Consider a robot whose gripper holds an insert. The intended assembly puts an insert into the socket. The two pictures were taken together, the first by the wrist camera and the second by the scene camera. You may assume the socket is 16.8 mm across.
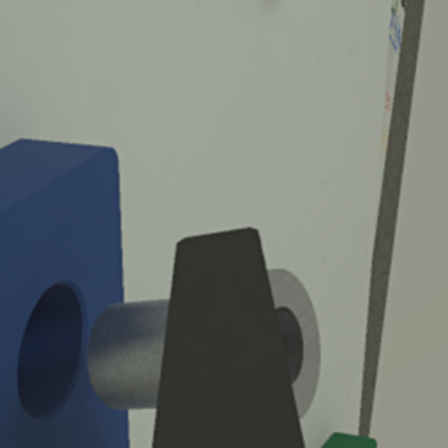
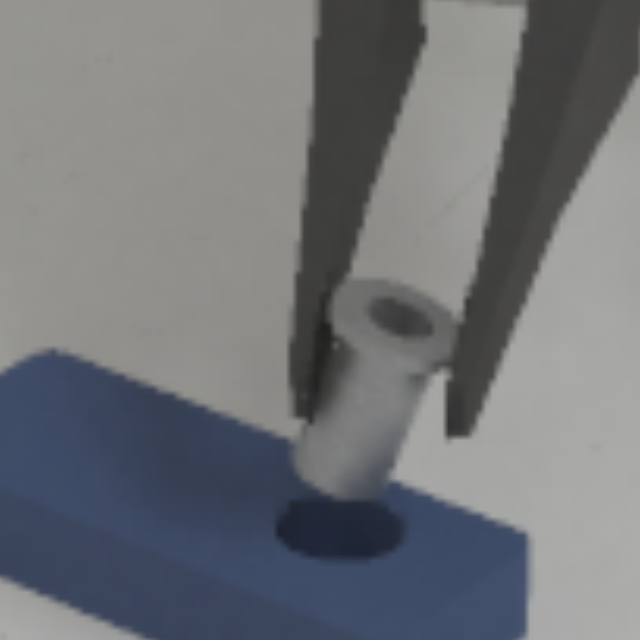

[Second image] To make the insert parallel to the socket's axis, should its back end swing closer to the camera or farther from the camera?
farther

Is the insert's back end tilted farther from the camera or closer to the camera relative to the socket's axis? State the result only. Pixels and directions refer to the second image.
closer

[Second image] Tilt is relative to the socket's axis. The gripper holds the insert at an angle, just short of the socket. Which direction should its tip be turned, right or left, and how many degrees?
Right, 18 degrees

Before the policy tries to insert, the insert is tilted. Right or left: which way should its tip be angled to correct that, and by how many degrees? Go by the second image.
Right, 18 degrees

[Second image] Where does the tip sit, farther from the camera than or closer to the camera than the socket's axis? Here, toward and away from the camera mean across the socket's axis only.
closer

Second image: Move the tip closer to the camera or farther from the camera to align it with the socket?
farther
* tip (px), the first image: (120, 355)
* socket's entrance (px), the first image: (54, 350)
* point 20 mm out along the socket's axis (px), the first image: (202, 374)
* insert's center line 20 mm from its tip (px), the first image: (258, 347)
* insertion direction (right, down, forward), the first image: [-0.95, -0.07, 0.29]
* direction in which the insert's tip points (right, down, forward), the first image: [-0.87, 0.16, 0.47]
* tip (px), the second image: (339, 470)
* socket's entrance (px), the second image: (340, 526)
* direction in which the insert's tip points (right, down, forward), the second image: [-0.34, 0.77, 0.53]
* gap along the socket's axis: 9 mm
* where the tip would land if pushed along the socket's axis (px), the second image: (337, 529)
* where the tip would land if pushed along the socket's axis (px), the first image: (58, 345)
